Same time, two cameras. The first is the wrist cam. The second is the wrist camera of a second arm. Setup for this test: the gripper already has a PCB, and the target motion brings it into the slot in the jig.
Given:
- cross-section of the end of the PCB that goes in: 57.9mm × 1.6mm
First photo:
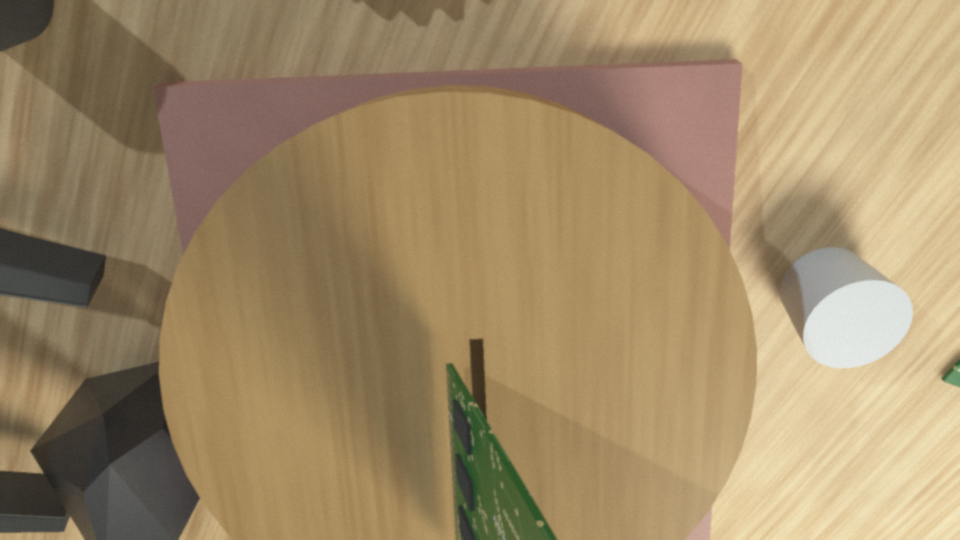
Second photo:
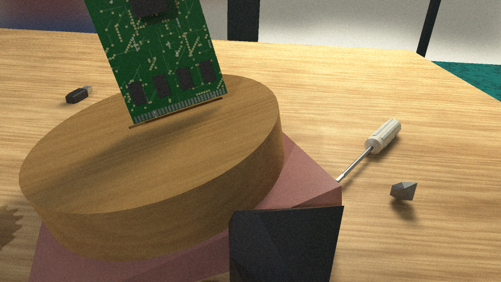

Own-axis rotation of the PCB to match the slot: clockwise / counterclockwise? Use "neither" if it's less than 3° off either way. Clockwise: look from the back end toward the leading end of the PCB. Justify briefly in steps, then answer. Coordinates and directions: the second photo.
Across its leading end, its midline runs from (135, 123) to (226, 93)
Matched to the slot, that would run from (135, 123) to (225, 93)
So it's rolled about 0°
So: neither

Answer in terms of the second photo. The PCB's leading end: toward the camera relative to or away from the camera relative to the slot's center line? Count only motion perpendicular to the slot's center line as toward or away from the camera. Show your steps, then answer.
The second photo: leading end at (182, 108), slot at (177, 112)
The first photo: leading end at (454, 468), slot at (481, 446)
Let g be the gap along the axis, d the offset away from the second photo's camera, and s the offset to the right in the second photo
s ≈ 3.7 mm
In the second photo it looks 1.5 mm out along the axis: 0.91 g + 0.41 d = 1.5
In the first photo it looks -6.8 mm across the axis (right is positive): 1.0 d - 0.05 s = -6.8
Solving: g = 4.6 mm, d = -6.6 mm
So: Toward

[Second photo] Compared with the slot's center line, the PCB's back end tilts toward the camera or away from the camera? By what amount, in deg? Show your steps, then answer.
If it were straight, the PCB would be seen about 66° from end-on
It's seen about 82° from end-on
Its back end leans 82 - 66 = 16° away from the camera, so its leading end points toward the camera
So: 16° away

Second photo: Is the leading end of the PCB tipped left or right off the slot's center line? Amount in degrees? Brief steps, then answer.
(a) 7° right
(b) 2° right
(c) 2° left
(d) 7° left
Leading end at (182, 108)
50 mm back along its center line: (152, 22)
If it were straight, that would be at (155, 22)
The difference has a component of 3.3 px left
At about 1.91 px/mm, that's 3.3 / 1.91 = 1.7 mm
Its back end leans asin(1.7 / 50) = 2° that way, so its leading end points right
So: b

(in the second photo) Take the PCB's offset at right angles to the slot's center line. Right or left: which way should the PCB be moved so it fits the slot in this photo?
left

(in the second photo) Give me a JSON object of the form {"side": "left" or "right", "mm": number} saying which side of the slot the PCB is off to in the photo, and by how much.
{"side": "right", "mm": 3.7}
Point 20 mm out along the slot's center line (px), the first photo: (481, 495)
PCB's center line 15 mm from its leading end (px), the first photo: (470, 504)
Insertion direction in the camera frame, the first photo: [-0.02, -0.30, 0.96]
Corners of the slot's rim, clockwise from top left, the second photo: (128, 126), (221, 96), (223, 98), (128, 129)
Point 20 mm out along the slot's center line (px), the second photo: (167, 82)
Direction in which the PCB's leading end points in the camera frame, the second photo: [0.27, 0.92, 0.29]
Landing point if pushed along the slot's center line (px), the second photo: (184, 114)
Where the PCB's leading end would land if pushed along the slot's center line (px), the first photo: (455, 458)

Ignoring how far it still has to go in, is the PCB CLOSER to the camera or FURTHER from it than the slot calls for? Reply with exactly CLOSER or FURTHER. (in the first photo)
FURTHER

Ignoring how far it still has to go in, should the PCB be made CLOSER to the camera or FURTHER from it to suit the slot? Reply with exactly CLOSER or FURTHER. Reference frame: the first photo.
CLOSER

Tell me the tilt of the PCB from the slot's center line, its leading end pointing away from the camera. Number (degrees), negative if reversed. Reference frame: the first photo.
2
